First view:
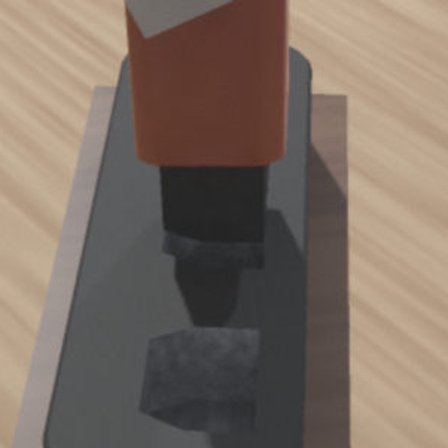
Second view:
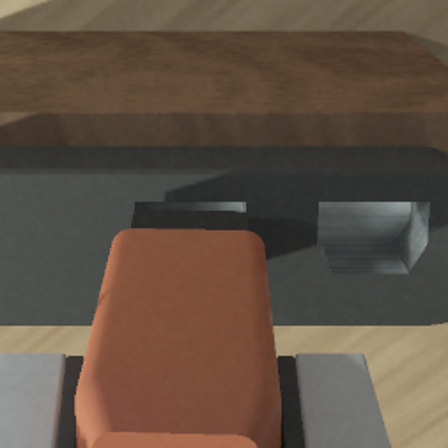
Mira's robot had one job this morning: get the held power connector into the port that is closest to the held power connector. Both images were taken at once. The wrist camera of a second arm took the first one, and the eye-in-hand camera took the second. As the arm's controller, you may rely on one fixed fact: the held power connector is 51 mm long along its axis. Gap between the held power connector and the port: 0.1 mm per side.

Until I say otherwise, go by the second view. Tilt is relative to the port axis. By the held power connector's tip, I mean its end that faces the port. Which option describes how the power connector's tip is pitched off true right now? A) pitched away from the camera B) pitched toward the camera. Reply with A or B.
B

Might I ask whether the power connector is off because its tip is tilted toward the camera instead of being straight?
Yes

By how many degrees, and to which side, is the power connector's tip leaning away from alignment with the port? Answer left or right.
2 degrees, right
